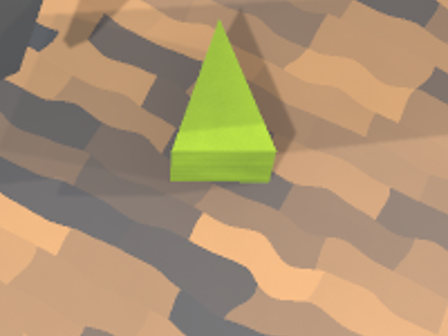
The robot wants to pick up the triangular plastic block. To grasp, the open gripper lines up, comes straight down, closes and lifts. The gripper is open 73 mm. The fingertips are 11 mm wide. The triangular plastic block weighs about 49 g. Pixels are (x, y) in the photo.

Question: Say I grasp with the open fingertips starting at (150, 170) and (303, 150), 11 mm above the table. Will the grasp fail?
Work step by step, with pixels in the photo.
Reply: Way in: clear.
The fingers overlap it by 22 mm from their tips.
Width at the pads: 45 mm
Once gripped, the pads press on it head-on.
Weight: about 49 g
Center of mass: (220, 121), 20 mm horizontally from the middle of where it's gripped
The pads can hold that.
Answer: No.
